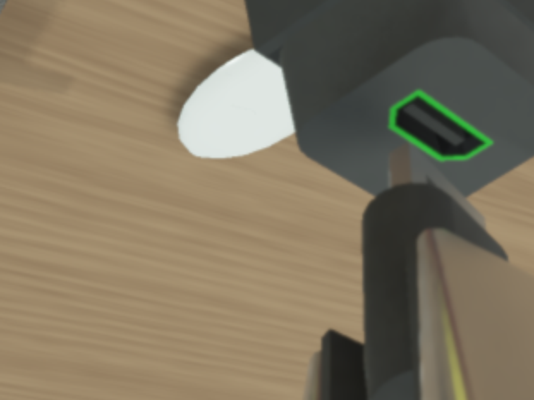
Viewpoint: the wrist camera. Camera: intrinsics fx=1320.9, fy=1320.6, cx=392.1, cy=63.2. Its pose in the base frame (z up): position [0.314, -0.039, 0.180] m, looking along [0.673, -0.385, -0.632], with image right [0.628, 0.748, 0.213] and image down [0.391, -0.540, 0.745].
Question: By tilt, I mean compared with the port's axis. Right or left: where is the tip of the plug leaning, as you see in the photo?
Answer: right
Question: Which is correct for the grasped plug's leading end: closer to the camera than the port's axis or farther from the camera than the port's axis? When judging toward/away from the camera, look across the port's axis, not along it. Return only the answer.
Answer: closer
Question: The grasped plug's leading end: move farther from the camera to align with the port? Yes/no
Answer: yes
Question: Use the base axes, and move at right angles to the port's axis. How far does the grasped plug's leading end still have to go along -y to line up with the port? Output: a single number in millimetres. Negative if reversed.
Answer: 0.1
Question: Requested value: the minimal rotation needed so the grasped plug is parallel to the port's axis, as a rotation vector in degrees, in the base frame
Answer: [3, 19, 0]
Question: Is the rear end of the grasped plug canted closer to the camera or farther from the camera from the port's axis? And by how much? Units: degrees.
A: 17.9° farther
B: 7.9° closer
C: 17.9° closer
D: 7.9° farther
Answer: C
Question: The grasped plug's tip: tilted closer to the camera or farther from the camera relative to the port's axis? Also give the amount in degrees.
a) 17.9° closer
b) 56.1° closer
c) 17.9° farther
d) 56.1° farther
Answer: c
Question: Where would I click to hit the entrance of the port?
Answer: (436, 130)
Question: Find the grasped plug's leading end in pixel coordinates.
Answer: (431, 188)
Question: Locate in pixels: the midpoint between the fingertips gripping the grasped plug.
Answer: (438, 319)
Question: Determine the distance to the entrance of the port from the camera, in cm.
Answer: 15.8 cm
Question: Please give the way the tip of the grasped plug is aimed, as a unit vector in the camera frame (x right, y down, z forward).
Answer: [-0.03, -0.55, 0.83]
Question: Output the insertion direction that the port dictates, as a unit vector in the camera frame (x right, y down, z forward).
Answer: [-0.21, -0.75, 0.63]
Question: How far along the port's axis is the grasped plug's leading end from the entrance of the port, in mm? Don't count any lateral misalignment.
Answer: 10.8 mm
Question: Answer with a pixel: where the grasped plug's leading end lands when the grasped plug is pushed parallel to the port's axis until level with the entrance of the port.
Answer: (409, 114)
